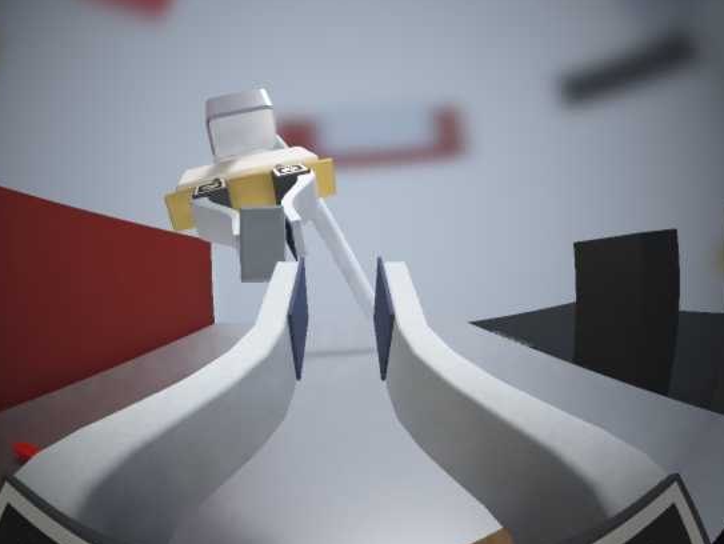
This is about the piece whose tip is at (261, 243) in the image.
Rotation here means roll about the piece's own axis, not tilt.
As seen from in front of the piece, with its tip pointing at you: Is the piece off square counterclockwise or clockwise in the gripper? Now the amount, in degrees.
clockwise, 13°
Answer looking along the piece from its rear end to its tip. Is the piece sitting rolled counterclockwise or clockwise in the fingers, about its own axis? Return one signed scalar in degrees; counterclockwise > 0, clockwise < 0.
+13
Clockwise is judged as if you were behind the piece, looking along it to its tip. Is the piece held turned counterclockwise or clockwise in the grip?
counterclockwise
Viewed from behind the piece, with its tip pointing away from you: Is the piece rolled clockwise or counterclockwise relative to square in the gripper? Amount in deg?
counterclockwise, 13°
